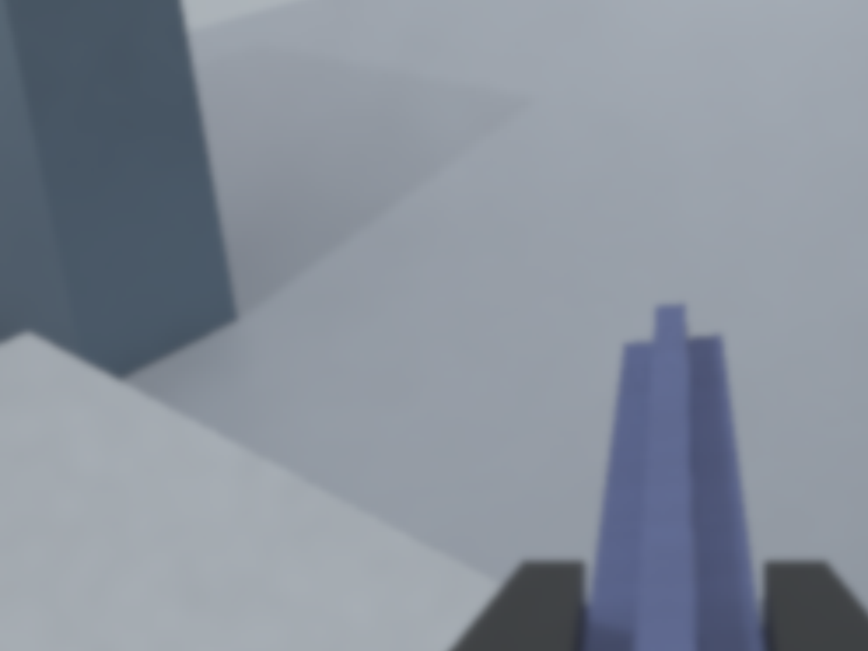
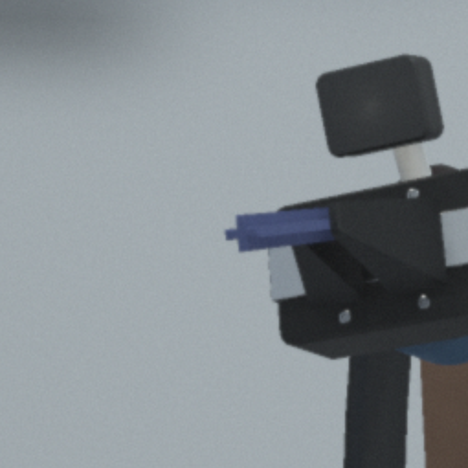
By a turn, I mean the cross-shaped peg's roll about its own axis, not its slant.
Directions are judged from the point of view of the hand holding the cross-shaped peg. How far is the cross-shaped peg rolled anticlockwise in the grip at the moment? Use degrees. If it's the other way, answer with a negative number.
5

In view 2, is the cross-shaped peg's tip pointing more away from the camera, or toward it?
toward

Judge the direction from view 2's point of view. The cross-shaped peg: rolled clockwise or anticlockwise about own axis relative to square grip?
clockwise
